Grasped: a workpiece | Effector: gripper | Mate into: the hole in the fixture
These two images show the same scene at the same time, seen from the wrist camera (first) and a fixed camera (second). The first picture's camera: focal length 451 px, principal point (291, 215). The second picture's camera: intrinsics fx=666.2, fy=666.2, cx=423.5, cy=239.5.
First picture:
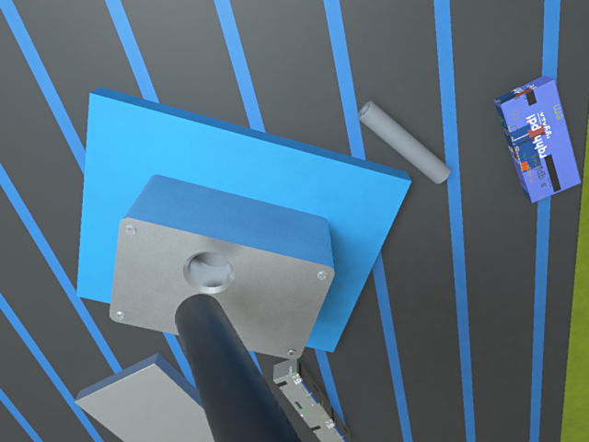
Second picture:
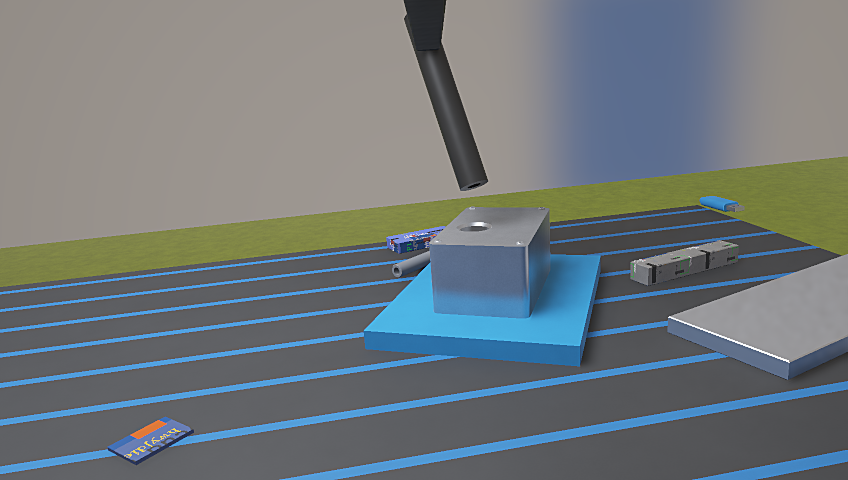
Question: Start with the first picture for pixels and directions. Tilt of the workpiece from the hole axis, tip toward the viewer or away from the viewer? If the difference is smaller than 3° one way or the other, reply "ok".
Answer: Away

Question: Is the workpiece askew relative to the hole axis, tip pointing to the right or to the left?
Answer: Left
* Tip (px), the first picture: (198, 316)
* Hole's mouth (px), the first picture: (208, 273)
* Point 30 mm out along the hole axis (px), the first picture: (196, 316)
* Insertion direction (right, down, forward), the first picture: [0.01, -0.49, 0.87]
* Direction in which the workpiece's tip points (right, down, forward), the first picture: [-0.37, -0.21, 0.90]
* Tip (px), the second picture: (474, 185)
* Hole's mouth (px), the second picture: (474, 226)
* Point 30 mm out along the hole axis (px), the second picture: (472, 183)
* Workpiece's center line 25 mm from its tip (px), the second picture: (462, 151)
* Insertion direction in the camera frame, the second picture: [0.07, 0.96, 0.27]
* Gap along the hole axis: 28.3 mm
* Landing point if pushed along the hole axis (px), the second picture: (476, 226)
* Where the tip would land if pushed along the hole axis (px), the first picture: (210, 275)
